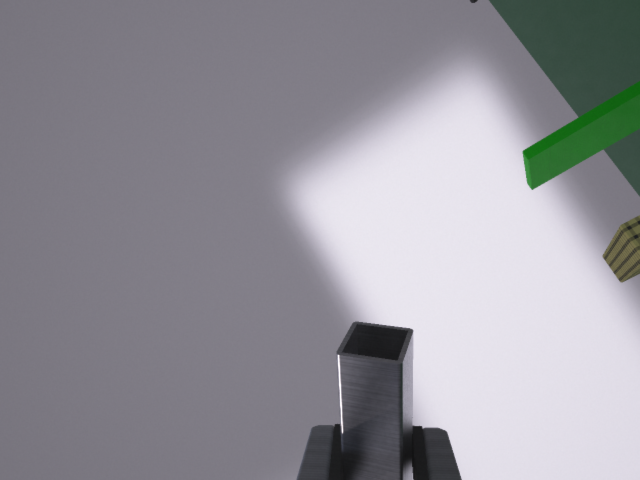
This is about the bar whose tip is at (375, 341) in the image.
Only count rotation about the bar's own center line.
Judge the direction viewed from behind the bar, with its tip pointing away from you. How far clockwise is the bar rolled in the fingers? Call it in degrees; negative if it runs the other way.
-13.7
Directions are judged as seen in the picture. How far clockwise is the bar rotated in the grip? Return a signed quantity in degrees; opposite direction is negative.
+13.7
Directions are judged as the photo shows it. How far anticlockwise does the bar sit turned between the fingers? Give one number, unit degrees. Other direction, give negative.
-13.7
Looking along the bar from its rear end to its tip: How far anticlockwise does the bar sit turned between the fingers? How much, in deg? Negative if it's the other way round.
+13.7
